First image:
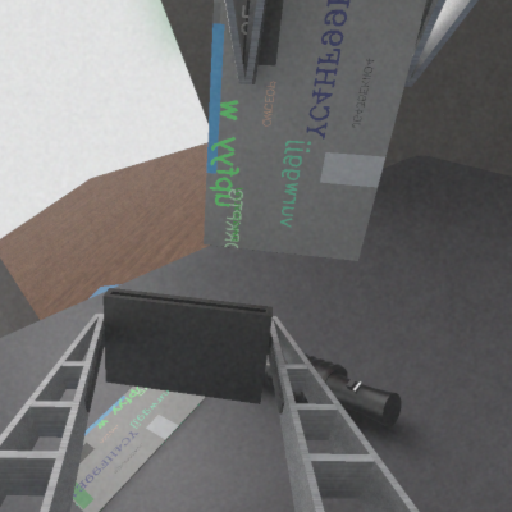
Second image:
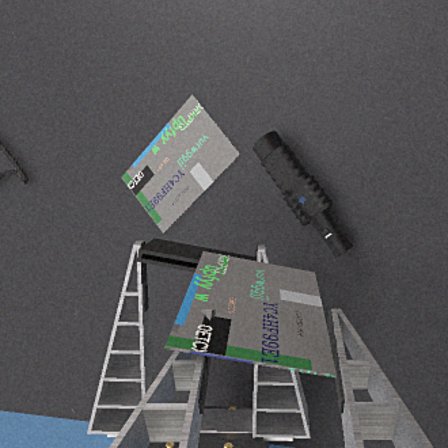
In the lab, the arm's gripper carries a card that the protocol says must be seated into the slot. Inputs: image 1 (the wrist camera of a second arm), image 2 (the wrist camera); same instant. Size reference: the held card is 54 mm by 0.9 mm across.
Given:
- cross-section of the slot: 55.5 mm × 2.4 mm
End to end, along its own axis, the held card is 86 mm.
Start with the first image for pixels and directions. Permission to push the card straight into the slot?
No. Swing the card's tail end 10° farther from the camera, pivoting on its tip. Move the card 3.1 cm left and 1.0 cm closer to the camera. Then slide it straight in.
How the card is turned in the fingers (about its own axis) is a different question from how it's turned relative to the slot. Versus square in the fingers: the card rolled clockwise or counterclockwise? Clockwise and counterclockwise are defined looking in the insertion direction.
Clockwise
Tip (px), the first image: (279, 252)
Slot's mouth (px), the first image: (187, 301)
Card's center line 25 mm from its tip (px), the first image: (288, 187)
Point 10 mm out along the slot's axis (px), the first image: (188, 275)
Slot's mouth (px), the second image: (196, 266)
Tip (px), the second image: (259, 262)
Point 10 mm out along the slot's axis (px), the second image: (194, 270)
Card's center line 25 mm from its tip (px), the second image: (258, 283)
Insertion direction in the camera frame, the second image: [-0.06, -0.16, 0.99]
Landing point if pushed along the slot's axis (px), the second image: (259, 255)
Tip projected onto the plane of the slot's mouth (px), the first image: (273, 296)
